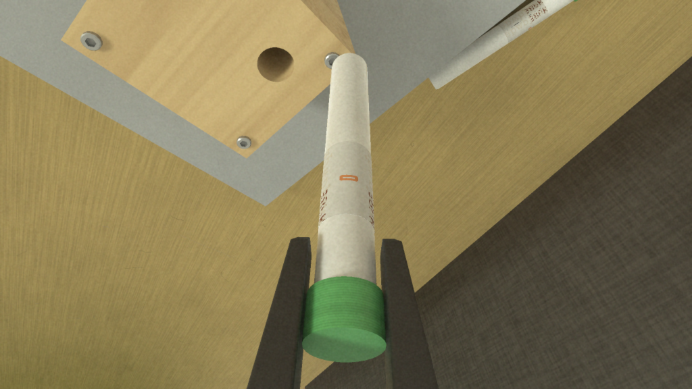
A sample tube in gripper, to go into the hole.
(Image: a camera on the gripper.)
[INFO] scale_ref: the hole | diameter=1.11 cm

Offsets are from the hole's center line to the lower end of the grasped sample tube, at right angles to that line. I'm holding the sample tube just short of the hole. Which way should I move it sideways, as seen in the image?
Left.
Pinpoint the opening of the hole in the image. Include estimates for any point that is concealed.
(276, 65)
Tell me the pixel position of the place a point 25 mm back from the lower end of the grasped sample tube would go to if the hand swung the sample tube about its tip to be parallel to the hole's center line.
(364, 117)
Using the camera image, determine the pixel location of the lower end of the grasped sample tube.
(349, 68)
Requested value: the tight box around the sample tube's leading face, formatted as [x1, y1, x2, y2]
[333, 53, 365, 82]
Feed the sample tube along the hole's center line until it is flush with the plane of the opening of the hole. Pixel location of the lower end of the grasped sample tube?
(345, 56)
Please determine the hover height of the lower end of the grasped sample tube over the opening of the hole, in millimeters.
8 mm
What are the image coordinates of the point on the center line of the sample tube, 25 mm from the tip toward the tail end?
(348, 118)
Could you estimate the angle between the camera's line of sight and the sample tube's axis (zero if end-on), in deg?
28.4°
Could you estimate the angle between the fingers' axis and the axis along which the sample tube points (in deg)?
0.0°
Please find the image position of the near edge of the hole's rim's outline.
(271, 47)
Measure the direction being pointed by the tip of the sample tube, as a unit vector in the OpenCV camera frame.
[0.02, -0.72, 0.69]
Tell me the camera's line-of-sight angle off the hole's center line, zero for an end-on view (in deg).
27.1°
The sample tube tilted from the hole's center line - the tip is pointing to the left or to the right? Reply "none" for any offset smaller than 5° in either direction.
Right
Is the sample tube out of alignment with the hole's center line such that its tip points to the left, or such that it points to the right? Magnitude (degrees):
Right, 9.0°
